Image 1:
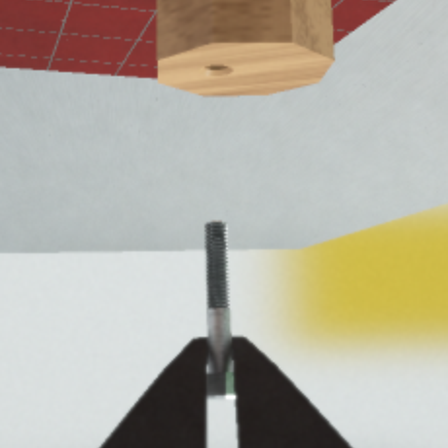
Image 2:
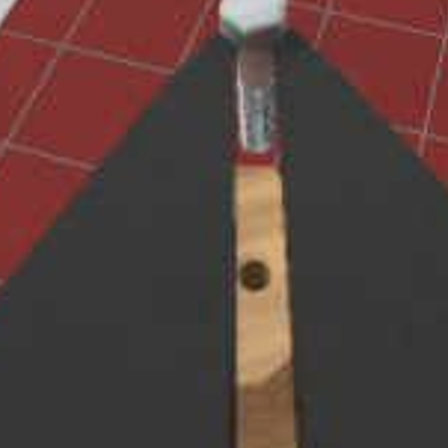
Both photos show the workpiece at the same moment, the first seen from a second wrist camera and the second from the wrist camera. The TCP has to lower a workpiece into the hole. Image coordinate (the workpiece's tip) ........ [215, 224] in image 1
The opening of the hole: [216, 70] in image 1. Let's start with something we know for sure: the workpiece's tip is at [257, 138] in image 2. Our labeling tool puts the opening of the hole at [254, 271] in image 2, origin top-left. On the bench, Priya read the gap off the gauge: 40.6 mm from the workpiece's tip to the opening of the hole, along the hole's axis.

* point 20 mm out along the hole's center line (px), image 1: [218, 144]
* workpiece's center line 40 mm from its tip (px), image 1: [220, 389]
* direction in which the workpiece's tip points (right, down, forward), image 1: [-0.03, -0.93, 0.36]
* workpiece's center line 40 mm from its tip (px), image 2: [253, 9]
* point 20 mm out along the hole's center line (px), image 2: [253, 209]
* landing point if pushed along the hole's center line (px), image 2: [260, 271]
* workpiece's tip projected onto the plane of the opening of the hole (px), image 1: [212, 70]
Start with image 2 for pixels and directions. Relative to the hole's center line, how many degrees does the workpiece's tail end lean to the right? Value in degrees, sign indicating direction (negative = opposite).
-0.3
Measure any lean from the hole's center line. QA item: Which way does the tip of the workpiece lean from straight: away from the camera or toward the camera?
The tip leans 9.7° away from the camera.
